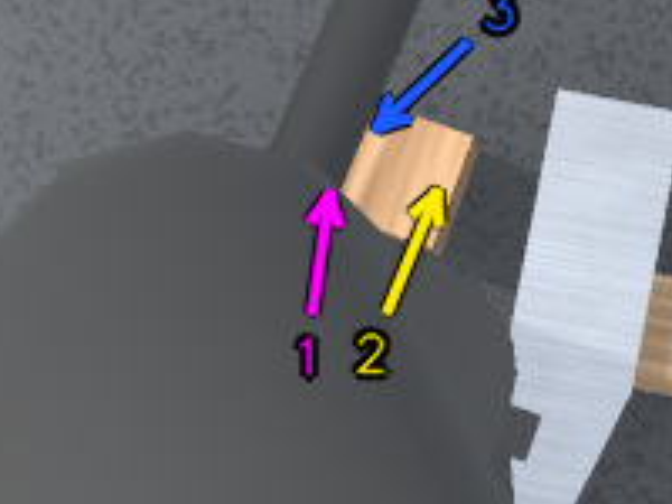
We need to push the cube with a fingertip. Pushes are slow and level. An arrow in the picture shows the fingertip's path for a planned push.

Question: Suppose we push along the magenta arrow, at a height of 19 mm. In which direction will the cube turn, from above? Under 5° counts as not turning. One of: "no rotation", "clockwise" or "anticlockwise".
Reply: clockwise
